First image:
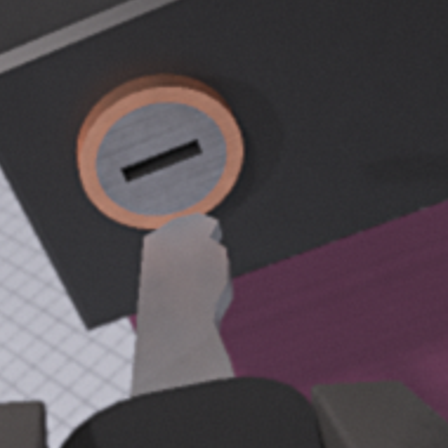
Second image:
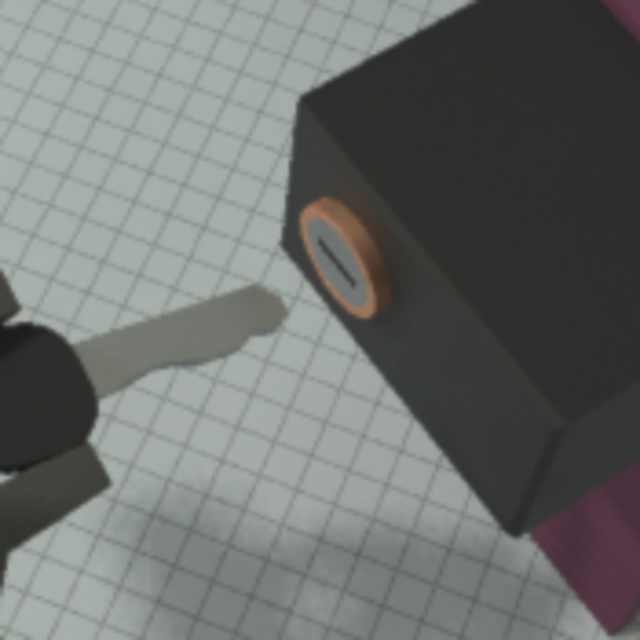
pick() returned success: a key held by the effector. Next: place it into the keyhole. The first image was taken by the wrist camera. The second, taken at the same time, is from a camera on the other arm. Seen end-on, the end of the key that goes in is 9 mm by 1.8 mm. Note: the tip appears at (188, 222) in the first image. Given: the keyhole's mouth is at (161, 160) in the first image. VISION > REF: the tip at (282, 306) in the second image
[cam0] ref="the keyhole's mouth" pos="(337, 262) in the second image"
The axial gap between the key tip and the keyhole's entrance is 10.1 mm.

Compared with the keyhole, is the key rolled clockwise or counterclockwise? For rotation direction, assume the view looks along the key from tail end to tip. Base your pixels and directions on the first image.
clockwise
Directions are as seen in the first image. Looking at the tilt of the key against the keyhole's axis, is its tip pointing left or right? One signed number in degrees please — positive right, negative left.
8
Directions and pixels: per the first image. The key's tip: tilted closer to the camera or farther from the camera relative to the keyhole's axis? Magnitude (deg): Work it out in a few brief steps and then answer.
Tip at (188, 222)
30 mm back along its center line: (186, 382)
If it were straight, that would be at (247, 422)
The difference has a component of 47.3 px closer to the camera
At about 8.45 px/mm, that's 47.3 / 8.45 = 5.6 mm
Its tail end leans asin(5.6 / 30) = 11° that way, so its tip points farther from the camera
Answer: farther, 11 degrees
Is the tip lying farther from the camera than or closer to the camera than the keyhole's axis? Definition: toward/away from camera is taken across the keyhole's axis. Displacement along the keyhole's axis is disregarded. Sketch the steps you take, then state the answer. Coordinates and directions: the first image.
The first image: tip at (188, 222), keyhole at (161, 160)
The second image: tip at (282, 306), keyhole at (337, 262)
Let g be the gap along the axis, d the offset away from the first image's camera, and s the offset to the right in the first image
s ≈ 0.9 mm
In the first image it looks 7.1 mm out along the axis: 0.54 g + 0.84 d - 0.01 s = 7.1
In the second image it looks 10.0 mm out along the axis: 0.94 g + 0.33 d - 0.1 s = 10.0
Solving: g = 10.0 mm, d = 2.0 mm
Answer: farther
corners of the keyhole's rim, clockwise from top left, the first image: (119, 168), (197, 138), (202, 153), (126, 182)
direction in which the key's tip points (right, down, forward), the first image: [0.10, -0.49, 0.87]
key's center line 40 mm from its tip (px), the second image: (33, 391)
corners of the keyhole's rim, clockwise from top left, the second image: (319, 236), (356, 282), (355, 289), (318, 243)
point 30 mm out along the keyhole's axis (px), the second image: (165, 363)
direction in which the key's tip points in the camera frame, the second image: [0.85, -0.29, 0.44]
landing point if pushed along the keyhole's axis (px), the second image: (338, 273)
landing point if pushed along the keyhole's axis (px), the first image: (173, 173)
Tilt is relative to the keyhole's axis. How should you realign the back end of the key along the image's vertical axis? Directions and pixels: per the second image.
Tilt it down
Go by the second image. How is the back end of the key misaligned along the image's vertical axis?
Tilted up
